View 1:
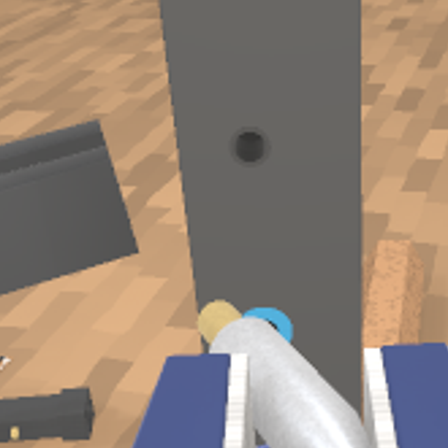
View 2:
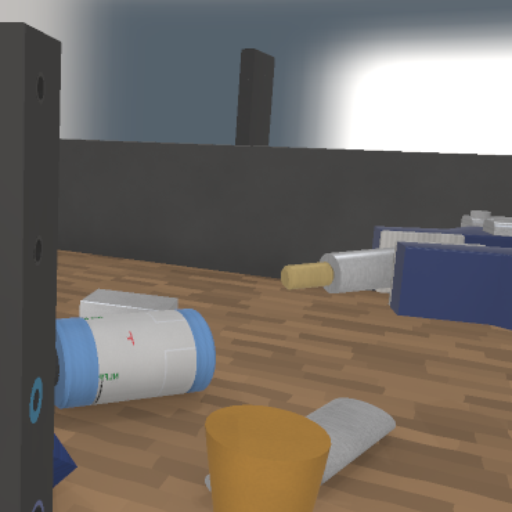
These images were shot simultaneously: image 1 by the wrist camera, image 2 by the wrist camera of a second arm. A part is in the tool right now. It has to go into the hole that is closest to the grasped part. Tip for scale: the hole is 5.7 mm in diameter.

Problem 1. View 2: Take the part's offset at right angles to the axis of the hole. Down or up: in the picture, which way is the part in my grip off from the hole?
down

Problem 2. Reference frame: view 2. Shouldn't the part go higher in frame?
Yes

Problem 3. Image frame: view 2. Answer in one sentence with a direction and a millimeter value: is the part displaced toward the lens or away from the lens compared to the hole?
It is displaced 3 mm toward the lens.

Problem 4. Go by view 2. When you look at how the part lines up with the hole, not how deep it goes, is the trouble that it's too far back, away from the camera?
No

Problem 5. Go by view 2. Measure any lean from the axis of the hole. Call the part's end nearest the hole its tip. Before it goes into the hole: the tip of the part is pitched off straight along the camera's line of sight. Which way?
Toward the lens

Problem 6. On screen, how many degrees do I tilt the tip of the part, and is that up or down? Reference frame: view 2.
9°, up

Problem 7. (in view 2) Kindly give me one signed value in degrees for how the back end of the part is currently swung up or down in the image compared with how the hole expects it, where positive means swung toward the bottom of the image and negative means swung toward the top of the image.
-9°

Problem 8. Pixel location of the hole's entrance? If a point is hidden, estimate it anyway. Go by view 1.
[250, 147]

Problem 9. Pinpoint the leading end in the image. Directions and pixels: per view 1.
[215, 318]

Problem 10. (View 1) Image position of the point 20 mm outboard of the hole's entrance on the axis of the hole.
[247, 189]

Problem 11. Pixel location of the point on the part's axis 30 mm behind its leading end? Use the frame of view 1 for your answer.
[309, 426]

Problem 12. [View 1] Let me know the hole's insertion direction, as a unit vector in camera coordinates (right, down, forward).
[0.01, -0.58, 0.81]

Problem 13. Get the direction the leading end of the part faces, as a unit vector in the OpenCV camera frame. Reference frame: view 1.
[-0.37, -0.46, 0.81]

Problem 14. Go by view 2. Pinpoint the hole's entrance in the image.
[38, 250]

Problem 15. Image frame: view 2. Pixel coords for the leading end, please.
[284, 277]

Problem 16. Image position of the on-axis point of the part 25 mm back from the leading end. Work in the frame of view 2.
[385, 267]

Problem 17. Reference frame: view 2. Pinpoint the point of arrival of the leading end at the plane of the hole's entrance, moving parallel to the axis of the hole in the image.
[34, 260]

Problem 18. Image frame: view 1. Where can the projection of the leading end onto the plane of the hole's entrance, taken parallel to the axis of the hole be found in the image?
[233, 157]

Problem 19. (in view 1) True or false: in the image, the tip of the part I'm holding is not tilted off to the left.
False

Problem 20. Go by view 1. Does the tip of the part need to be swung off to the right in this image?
Yes.
